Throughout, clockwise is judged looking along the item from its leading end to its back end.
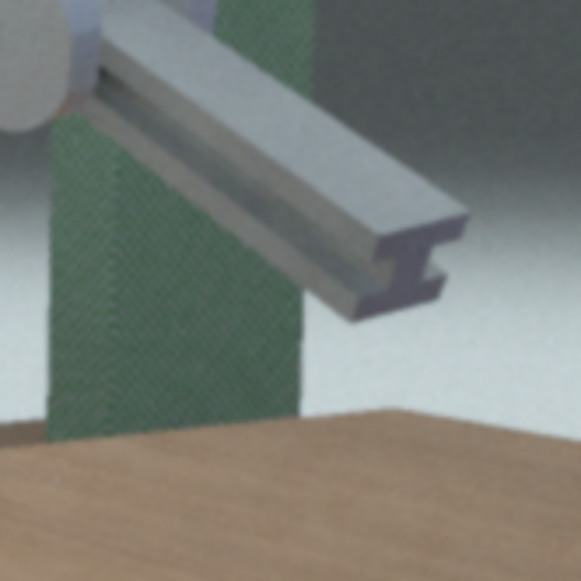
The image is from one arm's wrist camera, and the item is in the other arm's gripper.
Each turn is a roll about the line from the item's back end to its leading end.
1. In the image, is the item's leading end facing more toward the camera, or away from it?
toward

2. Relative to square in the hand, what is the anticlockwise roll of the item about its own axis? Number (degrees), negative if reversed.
-1
